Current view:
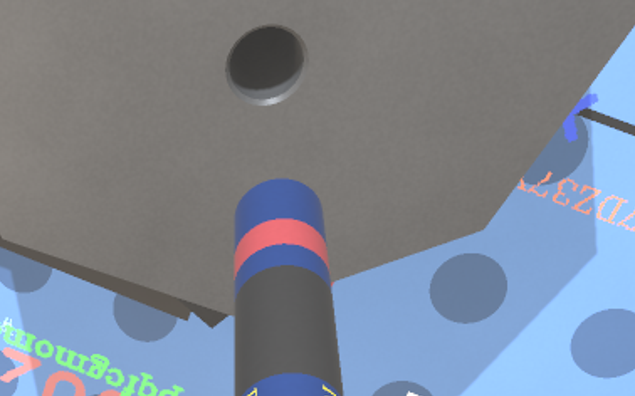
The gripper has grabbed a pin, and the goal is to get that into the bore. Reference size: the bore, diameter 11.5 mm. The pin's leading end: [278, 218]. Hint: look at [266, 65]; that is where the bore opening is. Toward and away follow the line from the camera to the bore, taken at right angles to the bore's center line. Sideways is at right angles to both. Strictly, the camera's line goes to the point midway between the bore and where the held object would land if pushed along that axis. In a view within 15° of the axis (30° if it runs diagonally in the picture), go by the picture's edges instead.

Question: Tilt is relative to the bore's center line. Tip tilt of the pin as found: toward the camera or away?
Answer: As found, the tip is tilted 2.5° away from the camera.
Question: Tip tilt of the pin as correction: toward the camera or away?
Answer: As correction, the tip should be tilted 2.5° toward the camera.
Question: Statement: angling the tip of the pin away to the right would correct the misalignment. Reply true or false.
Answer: false
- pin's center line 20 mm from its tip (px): [283, 308]
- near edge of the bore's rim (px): [258, 31]
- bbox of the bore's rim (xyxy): [229, 28, 304, 101]
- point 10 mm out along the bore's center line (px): [274, 94]
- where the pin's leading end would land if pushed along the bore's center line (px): [243, 68]
